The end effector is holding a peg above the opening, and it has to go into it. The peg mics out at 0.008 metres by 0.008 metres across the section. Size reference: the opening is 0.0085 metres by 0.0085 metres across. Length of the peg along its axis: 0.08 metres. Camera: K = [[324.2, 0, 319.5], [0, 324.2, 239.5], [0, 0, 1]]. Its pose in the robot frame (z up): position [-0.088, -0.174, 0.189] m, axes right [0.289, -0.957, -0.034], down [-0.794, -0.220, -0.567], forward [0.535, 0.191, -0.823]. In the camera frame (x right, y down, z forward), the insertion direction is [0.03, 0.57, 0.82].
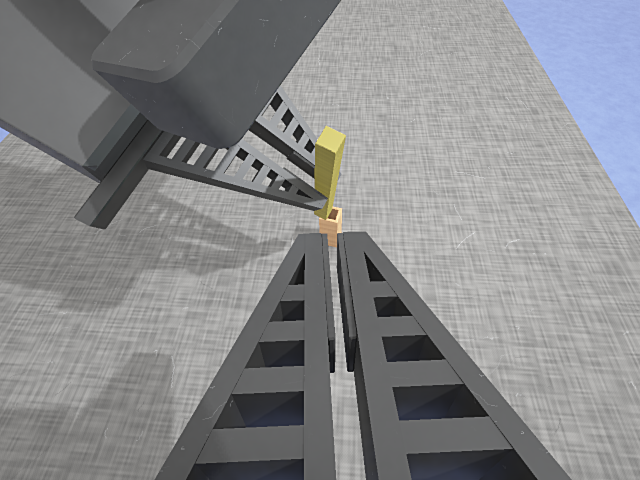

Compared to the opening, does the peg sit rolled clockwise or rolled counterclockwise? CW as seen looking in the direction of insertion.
Clockwise

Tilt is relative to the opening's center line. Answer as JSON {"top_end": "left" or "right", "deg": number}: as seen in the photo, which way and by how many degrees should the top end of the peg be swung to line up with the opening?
{"top_end": "left", "deg": 3}

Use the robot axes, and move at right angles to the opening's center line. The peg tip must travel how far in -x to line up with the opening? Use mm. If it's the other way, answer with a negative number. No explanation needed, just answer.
-10.7

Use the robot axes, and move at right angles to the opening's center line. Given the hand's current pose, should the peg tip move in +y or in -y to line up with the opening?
-y

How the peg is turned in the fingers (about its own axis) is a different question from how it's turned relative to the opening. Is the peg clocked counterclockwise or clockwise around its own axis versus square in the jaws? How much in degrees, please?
0 degrees

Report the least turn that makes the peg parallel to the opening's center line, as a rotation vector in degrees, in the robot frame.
[-9, 19, 0]

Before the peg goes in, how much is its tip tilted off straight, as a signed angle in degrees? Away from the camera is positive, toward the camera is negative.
+21°

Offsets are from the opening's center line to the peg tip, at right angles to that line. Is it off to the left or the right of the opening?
left

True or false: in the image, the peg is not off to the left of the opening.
False

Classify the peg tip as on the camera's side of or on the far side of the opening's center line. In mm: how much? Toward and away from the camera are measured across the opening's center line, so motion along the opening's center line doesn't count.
9.8 mm to the camera's side

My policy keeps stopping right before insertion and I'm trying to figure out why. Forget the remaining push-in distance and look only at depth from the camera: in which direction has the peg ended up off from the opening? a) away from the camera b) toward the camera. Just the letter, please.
b
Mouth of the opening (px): (330, 213)
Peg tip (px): (323, 211)
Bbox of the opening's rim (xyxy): [322, 206, 338, 219]
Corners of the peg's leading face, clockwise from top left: (320, 202), (332, 209), (325, 220), (313, 214)
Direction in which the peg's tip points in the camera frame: [-0.02, 0.23, 0.97]
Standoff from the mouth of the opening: 13.6 mm
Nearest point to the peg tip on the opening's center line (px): (330, 198)
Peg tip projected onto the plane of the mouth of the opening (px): (323, 225)
